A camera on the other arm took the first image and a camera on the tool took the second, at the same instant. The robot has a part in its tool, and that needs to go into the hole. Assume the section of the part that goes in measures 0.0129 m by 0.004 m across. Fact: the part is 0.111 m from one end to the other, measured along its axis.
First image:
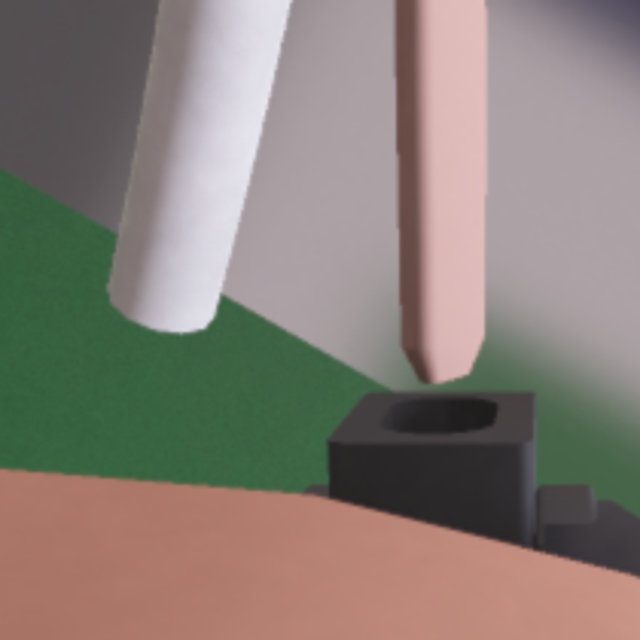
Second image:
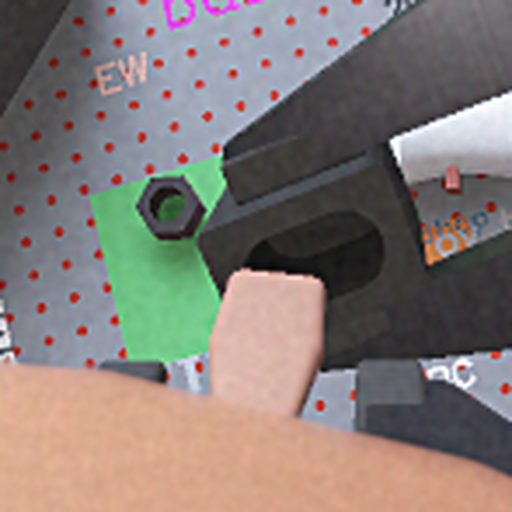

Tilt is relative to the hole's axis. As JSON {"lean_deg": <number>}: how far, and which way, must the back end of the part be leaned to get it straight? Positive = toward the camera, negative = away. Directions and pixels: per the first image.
{"lean_deg": -2}
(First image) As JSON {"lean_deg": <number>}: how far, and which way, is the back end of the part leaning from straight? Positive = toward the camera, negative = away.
{"lean_deg": 2}
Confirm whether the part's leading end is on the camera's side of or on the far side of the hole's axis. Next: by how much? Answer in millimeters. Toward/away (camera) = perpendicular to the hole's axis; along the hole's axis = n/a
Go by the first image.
5 mm to the far side
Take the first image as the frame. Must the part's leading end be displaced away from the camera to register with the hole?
No
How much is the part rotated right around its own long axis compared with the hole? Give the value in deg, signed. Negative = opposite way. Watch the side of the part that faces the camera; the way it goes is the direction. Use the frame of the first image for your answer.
-28
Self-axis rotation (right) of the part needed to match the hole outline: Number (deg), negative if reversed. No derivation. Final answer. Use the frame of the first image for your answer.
28
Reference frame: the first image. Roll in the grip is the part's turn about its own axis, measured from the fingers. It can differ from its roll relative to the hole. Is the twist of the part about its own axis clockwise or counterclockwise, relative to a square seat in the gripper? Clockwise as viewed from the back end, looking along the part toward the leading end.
Clockwise
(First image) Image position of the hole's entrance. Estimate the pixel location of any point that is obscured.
(441, 414)
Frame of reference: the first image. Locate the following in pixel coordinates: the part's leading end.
(444, 377)
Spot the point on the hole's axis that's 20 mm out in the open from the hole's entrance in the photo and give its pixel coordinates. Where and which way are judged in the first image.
(436, 213)
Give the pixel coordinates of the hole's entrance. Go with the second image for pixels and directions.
(314, 263)
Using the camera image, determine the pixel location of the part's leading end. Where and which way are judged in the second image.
(278, 282)
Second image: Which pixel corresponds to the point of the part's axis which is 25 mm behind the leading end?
(270, 326)
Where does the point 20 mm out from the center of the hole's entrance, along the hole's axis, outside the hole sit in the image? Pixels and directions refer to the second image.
(308, 299)
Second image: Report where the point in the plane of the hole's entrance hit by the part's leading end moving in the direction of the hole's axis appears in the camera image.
(279, 277)
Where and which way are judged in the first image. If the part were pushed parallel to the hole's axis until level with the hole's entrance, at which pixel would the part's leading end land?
(445, 405)
